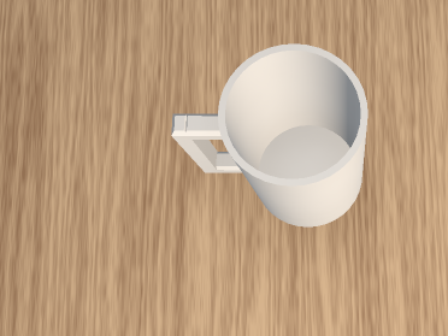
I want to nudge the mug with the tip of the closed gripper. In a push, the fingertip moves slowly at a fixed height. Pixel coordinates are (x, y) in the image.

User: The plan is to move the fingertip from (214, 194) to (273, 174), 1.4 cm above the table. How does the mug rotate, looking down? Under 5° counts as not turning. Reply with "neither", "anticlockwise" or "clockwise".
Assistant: neither
